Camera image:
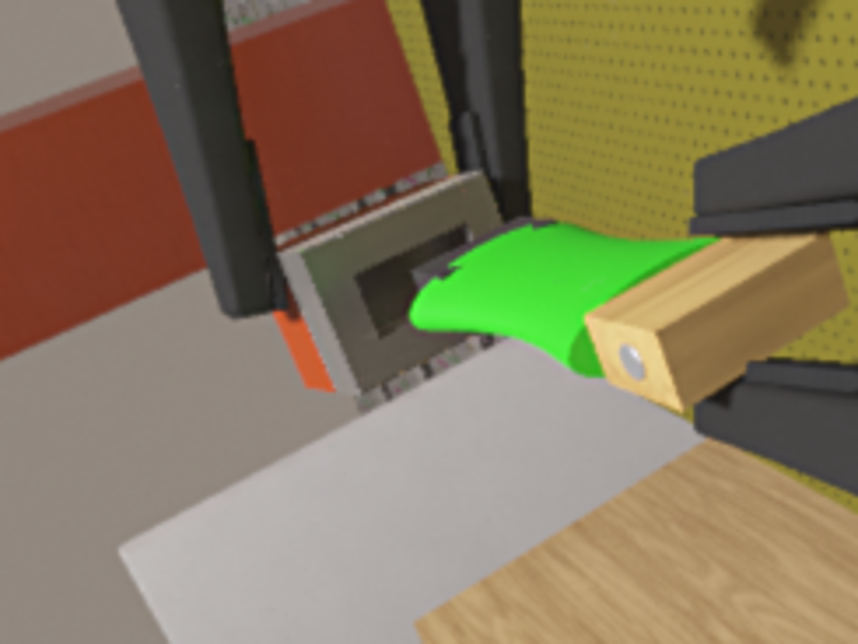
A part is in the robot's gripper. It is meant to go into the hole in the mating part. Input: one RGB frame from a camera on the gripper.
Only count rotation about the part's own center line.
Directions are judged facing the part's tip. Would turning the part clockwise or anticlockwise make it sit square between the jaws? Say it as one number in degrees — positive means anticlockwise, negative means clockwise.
26
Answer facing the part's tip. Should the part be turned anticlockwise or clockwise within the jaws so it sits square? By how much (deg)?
anticlockwise, 26°
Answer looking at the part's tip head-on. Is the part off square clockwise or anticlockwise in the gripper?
clockwise
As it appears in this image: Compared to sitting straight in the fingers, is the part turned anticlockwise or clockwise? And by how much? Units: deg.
anticlockwise, 26°
